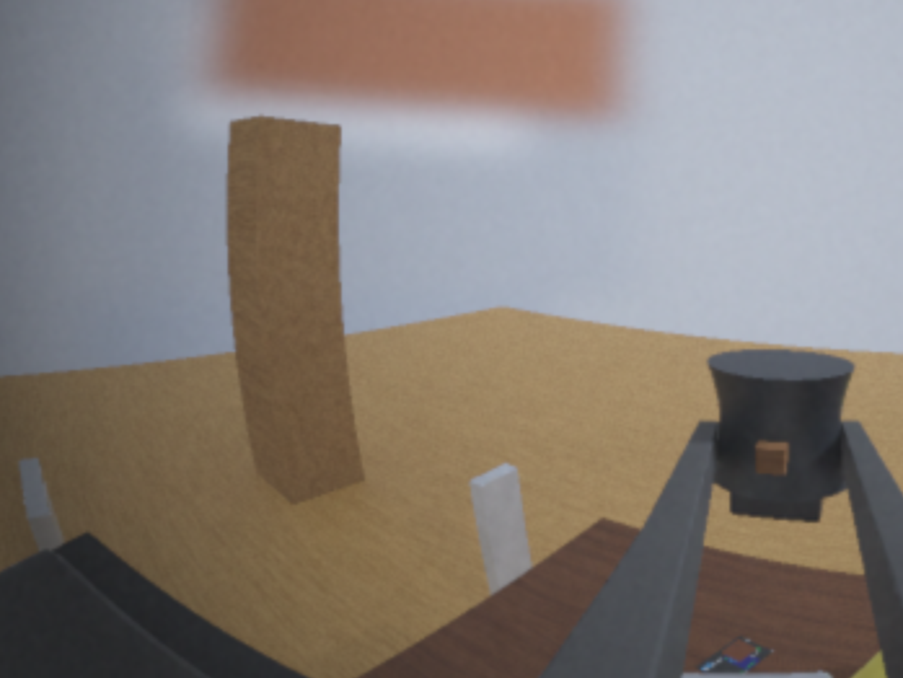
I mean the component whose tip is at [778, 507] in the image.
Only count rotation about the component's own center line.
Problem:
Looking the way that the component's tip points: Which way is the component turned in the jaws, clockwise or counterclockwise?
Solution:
clockwise
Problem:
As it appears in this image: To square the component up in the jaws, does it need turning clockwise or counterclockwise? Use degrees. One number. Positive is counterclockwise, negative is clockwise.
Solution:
10
